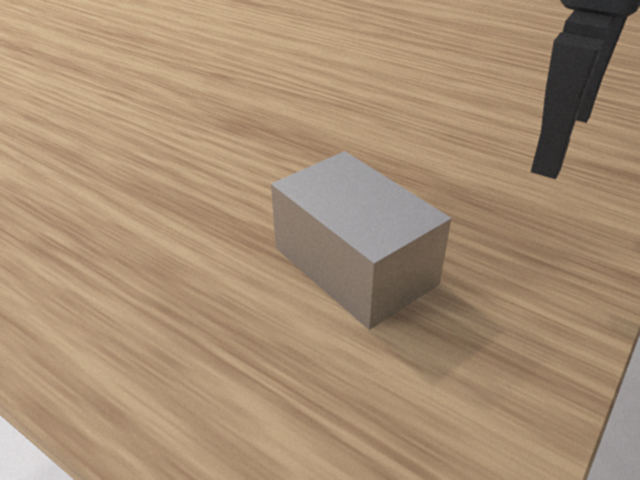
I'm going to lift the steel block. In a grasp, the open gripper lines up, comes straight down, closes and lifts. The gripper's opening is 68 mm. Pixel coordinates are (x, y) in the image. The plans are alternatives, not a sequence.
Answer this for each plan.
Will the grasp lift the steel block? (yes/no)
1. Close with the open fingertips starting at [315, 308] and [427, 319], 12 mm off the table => no
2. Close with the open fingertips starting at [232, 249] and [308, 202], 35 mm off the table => no
